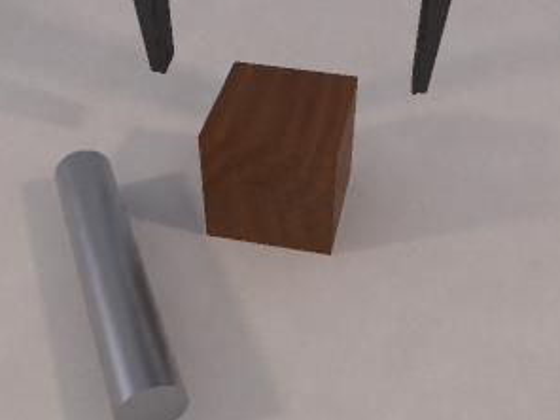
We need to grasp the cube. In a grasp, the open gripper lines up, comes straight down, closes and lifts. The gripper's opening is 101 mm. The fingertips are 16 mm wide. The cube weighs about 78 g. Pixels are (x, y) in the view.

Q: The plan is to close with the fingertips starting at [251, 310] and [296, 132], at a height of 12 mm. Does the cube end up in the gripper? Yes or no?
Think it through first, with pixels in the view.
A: Way in: clear.
The fingers overlap it by 39 mm from their tips.
Width at the pads: 50 mm
Once gripped, the pads press on it head-on.
Weight: about 78 g
Center of mass: [281, 156], 2 mm horizontally from the middle of where it's gripped
The pads can hold that.
Answer: Yes
